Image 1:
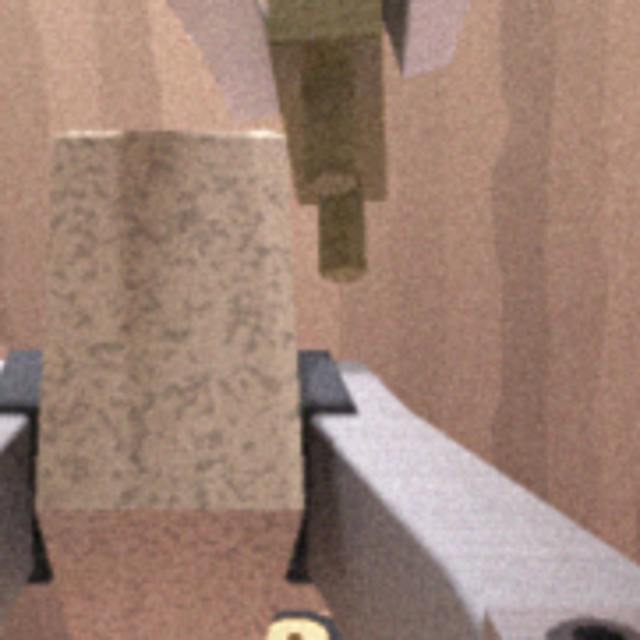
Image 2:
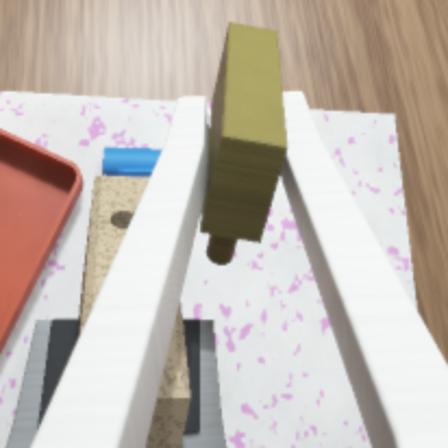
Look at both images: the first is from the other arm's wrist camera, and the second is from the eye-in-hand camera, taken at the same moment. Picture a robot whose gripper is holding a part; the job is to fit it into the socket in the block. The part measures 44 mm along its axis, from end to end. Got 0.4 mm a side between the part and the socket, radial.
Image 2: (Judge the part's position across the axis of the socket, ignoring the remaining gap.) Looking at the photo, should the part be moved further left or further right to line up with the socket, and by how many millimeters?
Further left, 23.6 mm
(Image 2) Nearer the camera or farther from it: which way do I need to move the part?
Nearer the camera.
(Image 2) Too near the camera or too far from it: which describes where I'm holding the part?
Too far from it.
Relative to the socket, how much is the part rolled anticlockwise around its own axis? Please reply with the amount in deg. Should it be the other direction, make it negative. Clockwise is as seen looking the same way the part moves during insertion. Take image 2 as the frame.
-9
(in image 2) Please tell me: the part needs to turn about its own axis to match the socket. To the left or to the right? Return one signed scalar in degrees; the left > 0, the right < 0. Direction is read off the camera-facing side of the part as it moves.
-9
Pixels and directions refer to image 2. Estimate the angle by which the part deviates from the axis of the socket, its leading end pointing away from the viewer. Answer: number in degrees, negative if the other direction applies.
8
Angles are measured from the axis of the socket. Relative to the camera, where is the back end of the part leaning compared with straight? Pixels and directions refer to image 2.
Toward the camera
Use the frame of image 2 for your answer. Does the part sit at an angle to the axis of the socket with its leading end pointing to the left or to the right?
left
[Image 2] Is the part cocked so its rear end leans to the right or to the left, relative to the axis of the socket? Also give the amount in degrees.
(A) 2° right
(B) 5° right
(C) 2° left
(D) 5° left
A
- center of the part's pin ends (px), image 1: (338, 234)
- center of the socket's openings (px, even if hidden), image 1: (149, 280)
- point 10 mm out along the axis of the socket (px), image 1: (150, 213)
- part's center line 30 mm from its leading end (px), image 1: (331, 41)
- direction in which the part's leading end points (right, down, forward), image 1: [-0.01, 0.95, -0.31]
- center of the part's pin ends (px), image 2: (221, 206)
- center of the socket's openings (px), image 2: (124, 261)
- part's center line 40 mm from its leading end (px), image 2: (251, 87)
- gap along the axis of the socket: 11.8 mm
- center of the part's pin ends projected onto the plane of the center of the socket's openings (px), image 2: (215, 241)
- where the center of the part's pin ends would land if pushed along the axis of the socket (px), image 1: (343, 310)
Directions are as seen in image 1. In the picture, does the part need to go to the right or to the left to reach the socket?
It needs to go to the left.
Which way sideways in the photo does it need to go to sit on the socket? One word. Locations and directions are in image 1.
left
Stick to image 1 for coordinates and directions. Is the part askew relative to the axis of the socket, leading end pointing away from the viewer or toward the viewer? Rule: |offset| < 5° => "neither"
away
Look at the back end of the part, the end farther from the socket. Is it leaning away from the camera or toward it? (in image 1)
Toward it
